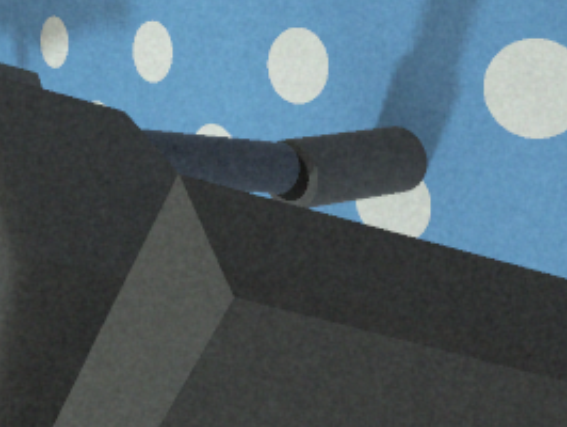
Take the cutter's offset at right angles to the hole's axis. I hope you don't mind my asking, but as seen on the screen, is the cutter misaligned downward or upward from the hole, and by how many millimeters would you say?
Upward, 1.5 mm
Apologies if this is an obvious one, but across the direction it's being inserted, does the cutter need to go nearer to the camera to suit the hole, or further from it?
further
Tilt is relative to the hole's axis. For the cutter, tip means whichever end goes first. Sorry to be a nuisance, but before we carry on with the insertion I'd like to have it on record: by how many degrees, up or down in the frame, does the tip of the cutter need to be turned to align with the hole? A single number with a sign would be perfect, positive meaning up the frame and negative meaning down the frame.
+9°
